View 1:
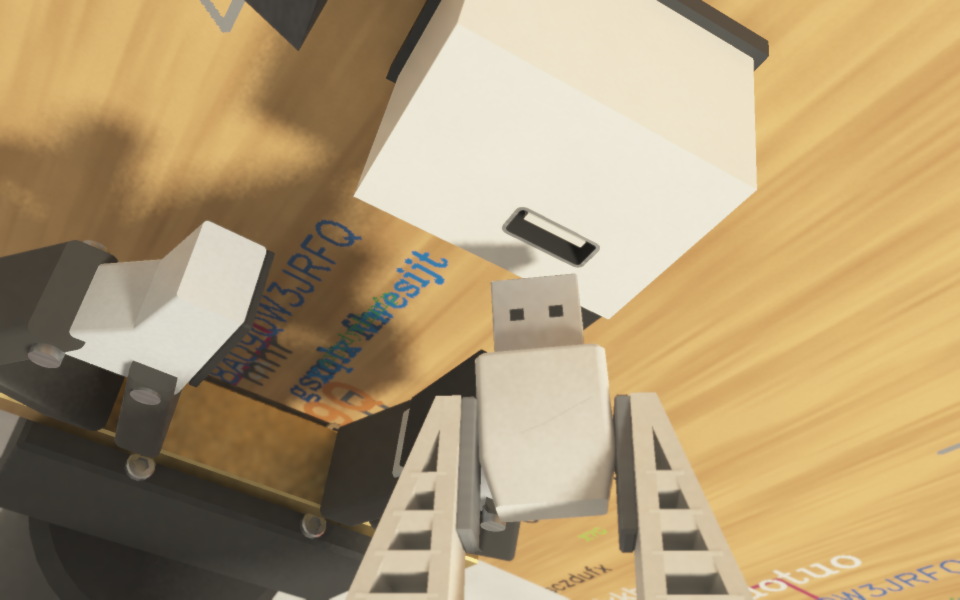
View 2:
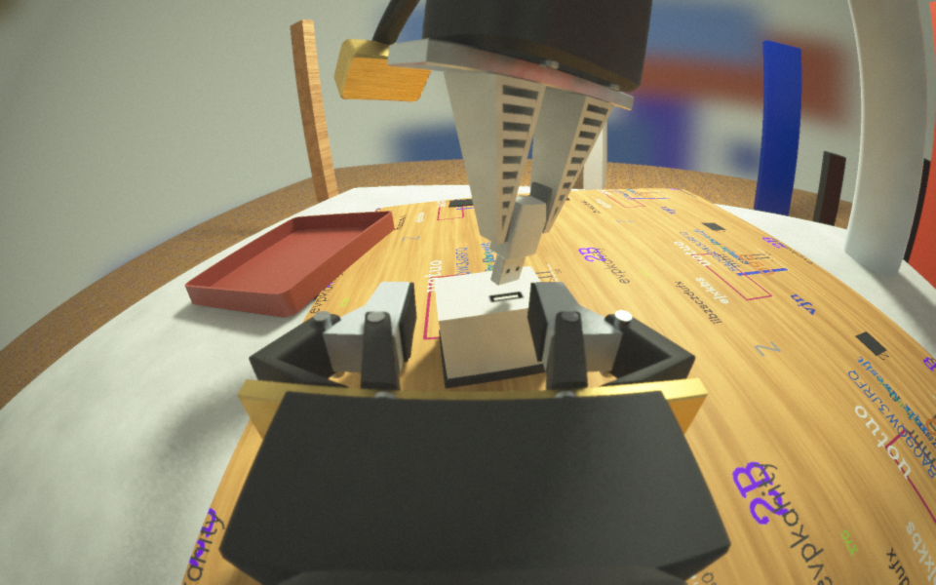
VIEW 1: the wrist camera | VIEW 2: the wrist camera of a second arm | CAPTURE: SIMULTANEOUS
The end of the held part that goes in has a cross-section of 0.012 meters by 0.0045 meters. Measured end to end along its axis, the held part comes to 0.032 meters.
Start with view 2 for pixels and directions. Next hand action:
Swing the held part's rear end 16 degrees left, pivoting on its leading end. Turn it 33 degrees clockwise, as seen from its rear end. Move the held part 2 mm away from the camera. Then slide it straight in.
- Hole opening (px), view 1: (550, 238)
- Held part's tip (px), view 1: (534, 284)
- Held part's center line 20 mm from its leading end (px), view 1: (545, 418)
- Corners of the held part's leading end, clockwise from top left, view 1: (490, 280), (577, 272), (577, 287), (493, 295)
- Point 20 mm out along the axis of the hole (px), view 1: (532, 347)
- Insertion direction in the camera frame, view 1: [0.17, -0.76, 0.63]
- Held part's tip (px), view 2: (504, 280)
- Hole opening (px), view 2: (506, 296)
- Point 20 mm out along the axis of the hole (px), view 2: (504, 249)
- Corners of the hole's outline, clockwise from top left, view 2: (489, 295), (520, 291), (523, 297), (491, 302)
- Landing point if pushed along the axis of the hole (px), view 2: (505, 298)
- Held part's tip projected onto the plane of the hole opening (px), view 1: (542, 241)
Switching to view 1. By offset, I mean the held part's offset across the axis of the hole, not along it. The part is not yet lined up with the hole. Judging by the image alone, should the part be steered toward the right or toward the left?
Toward the right
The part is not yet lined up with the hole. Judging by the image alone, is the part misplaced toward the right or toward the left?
Toward the left
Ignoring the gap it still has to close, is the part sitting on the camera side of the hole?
No
